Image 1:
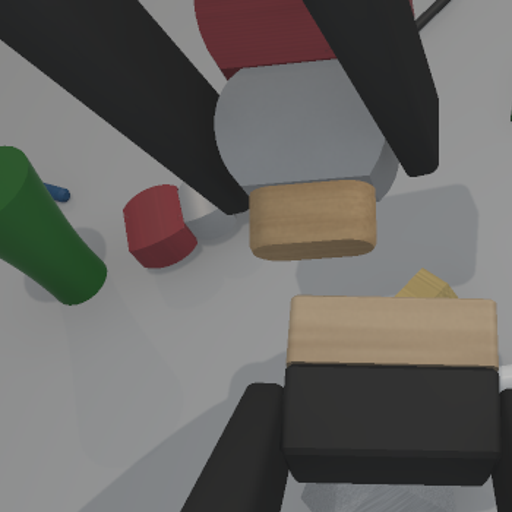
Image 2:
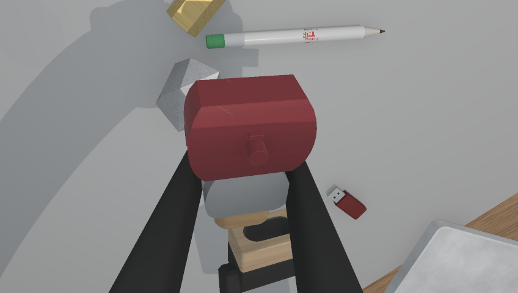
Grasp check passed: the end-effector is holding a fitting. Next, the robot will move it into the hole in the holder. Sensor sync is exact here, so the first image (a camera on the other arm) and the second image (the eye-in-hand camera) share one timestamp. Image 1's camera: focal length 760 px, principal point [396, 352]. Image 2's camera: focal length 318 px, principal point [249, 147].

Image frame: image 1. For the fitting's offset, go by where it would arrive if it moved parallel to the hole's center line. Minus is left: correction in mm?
13 mm
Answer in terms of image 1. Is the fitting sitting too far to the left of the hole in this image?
Yes
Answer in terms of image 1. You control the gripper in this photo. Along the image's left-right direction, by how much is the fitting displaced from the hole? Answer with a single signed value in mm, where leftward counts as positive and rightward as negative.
+13 mm
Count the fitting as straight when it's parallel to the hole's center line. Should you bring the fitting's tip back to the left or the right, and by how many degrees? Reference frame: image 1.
The left, 4°
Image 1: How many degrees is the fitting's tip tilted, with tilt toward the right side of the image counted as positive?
4°
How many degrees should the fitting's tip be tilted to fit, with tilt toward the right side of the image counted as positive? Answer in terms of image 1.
-4°
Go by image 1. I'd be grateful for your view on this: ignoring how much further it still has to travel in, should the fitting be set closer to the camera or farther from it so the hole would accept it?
farther
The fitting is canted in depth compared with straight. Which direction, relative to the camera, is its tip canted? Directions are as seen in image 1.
Away from the camera
